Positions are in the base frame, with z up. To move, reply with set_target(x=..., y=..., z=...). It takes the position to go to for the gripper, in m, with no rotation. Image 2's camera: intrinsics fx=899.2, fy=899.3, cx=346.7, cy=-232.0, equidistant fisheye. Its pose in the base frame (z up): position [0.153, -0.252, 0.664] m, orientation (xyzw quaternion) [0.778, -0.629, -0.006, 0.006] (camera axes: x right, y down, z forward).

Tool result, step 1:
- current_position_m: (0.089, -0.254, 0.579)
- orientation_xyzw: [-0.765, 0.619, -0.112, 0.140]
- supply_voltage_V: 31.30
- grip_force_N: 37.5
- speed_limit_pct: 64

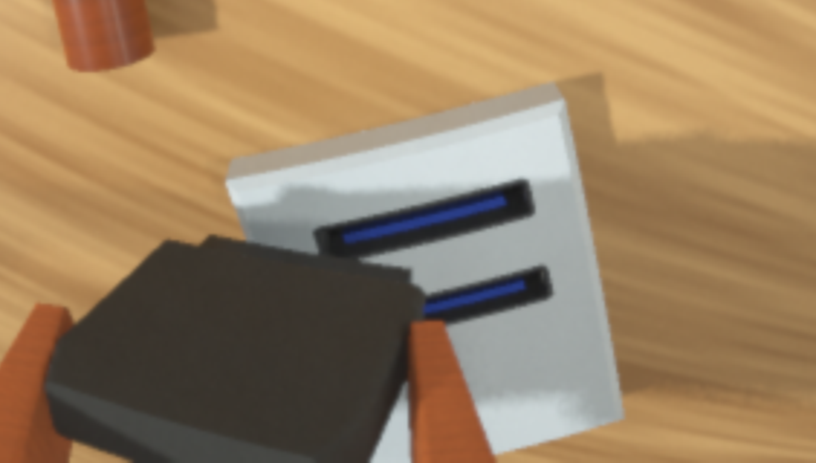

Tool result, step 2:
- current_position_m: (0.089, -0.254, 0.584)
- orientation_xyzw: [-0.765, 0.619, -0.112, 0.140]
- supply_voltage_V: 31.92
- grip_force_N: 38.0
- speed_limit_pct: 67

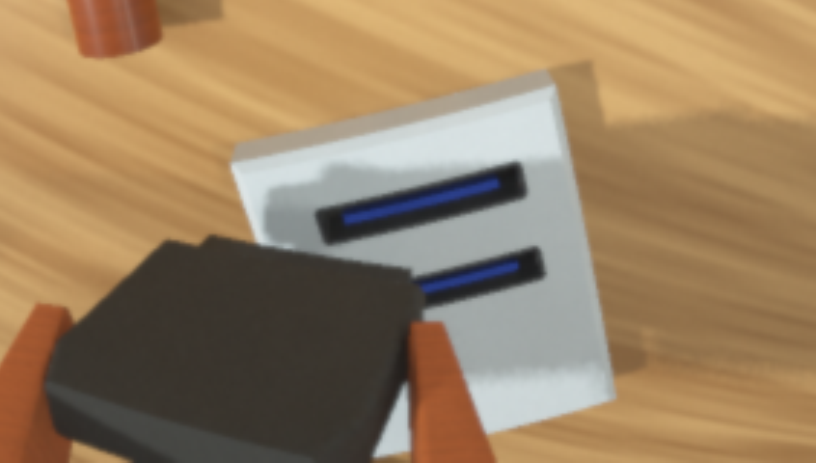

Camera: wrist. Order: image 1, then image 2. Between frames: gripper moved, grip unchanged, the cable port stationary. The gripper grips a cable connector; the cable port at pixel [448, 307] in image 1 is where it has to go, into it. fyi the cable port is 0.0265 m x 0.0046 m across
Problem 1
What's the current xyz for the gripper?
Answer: (0.089, -0.254, 0.584)
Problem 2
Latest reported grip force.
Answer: 38.0 N
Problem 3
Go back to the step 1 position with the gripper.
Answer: set_target(x=0.089, y=-0.254, z=0.579)
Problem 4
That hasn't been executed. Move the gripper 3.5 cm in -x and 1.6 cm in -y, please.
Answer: set_target(x=0.054, y=-0.270, z=0.584)
